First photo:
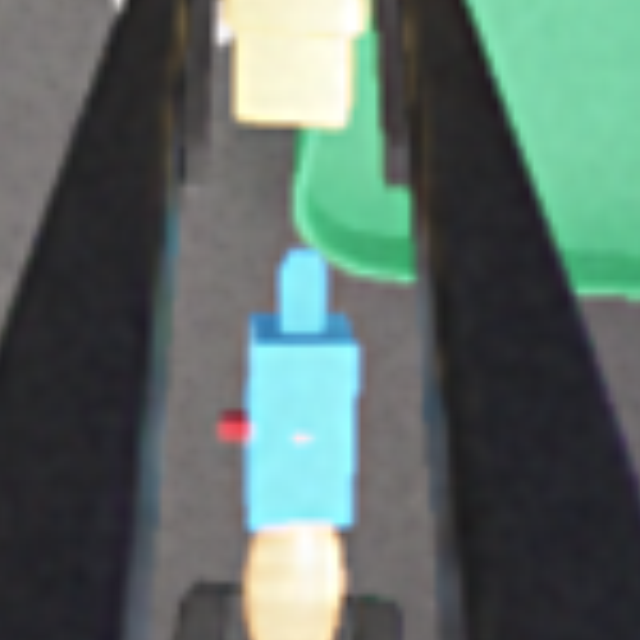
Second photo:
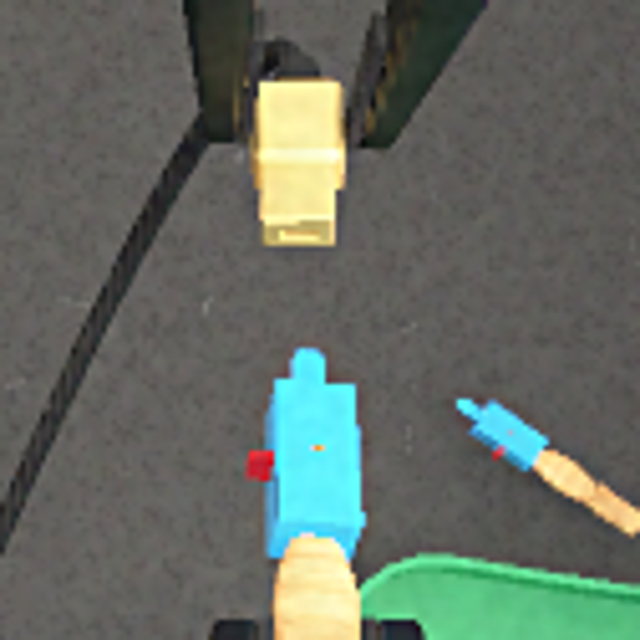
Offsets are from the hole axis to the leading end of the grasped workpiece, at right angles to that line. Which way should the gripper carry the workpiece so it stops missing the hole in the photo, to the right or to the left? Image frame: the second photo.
It should carry it to the left.

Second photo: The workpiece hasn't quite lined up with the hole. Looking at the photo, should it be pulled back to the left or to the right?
It should be pulled back to the left.

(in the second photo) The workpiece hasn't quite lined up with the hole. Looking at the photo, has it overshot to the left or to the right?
It has overshot to the right.

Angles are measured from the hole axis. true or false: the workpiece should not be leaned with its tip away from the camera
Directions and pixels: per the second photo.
true
